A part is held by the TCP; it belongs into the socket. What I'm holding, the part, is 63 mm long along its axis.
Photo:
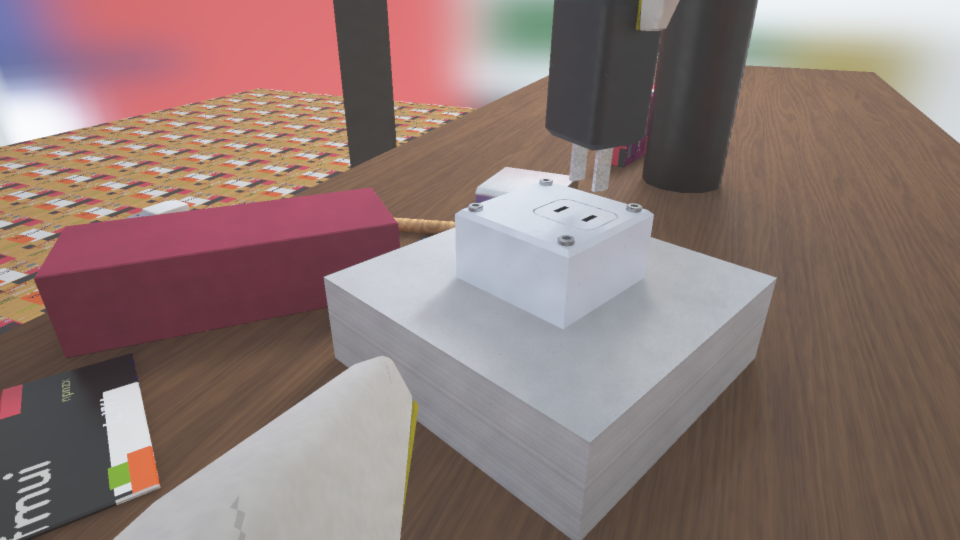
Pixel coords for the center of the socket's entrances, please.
[575, 213]
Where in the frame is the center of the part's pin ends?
[587, 185]
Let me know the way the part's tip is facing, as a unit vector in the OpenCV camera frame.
[-0.02, 0.88, 0.47]
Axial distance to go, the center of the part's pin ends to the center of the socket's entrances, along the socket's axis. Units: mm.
10 mm
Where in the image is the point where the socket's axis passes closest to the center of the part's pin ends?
[577, 187]
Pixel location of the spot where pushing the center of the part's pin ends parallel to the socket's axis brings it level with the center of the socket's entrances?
[585, 210]
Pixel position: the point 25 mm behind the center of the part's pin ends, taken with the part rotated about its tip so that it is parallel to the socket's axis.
[594, 115]
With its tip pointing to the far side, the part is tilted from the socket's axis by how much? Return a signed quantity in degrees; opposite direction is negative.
1
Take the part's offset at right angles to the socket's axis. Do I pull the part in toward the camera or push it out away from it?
Pull it in toward the camera, 4 mm.
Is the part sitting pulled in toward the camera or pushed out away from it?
Pushed out away from the camera, 4 mm.
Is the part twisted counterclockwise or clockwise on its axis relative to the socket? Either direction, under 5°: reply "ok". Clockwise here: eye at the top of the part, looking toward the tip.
clockwise
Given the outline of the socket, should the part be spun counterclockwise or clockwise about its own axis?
counterclockwise
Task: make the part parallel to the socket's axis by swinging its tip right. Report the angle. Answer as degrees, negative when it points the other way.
1
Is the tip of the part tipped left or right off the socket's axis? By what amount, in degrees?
1° left
